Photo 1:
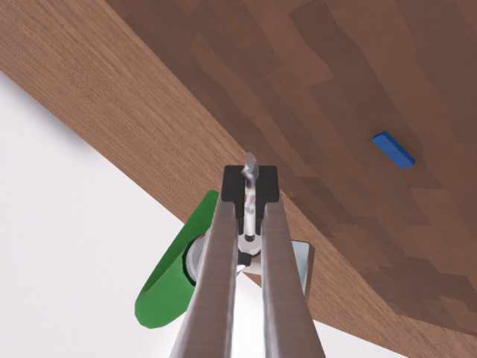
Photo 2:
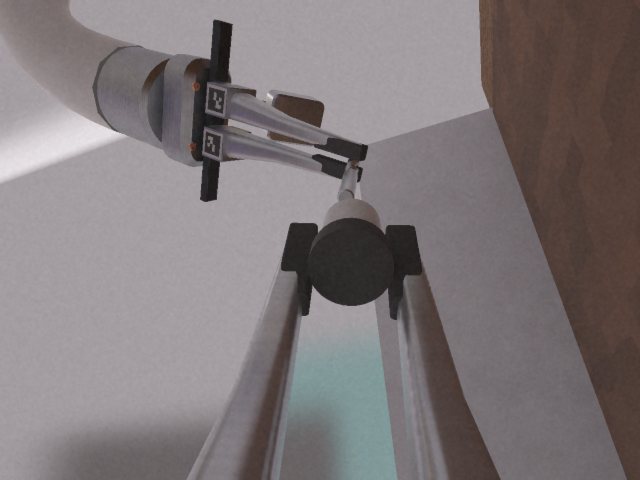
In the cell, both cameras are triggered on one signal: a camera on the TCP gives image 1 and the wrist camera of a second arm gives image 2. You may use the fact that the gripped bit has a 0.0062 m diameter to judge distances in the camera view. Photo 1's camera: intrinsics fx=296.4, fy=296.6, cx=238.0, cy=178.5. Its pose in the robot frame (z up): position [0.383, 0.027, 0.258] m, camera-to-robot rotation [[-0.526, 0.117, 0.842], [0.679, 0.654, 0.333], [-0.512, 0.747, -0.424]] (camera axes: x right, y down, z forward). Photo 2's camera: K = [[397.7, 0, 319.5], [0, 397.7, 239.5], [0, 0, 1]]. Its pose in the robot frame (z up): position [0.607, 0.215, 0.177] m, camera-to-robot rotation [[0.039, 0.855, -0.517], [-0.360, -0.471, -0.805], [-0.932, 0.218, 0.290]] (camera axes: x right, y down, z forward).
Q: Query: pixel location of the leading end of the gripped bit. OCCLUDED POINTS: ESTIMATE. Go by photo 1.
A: (250, 230)
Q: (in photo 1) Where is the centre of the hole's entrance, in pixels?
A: (249, 236)
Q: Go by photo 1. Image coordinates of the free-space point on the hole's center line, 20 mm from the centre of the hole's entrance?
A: (249, 229)
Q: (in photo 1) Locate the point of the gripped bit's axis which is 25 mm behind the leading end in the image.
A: (250, 215)
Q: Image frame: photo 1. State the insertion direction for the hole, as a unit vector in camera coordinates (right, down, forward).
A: [0.03, 0.40, 0.91]
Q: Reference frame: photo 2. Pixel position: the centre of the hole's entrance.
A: (351, 226)
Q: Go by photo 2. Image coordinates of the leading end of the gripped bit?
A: (345, 197)
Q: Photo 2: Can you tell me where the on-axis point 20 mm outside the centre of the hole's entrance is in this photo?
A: (352, 205)
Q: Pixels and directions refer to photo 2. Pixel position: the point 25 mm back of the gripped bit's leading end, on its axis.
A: (349, 181)
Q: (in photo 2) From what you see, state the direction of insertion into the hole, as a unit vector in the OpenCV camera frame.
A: [-0.08, 0.38, -0.92]
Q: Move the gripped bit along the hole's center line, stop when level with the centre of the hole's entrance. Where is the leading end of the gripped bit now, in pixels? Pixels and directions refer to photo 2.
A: (343, 223)
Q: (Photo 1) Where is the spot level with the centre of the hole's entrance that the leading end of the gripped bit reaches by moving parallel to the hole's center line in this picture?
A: (249, 240)
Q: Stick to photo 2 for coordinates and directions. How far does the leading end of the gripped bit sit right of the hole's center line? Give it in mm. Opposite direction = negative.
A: -2
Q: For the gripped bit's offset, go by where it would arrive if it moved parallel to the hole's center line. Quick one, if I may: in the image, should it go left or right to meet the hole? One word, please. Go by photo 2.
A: right
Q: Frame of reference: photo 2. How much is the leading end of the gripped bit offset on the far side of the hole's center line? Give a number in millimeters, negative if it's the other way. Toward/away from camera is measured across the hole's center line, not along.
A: -1
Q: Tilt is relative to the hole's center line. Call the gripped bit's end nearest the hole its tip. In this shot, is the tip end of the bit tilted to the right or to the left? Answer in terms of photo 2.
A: It's tilted to the left.
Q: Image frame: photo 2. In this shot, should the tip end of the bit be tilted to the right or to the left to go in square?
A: It should be tilted to the right.
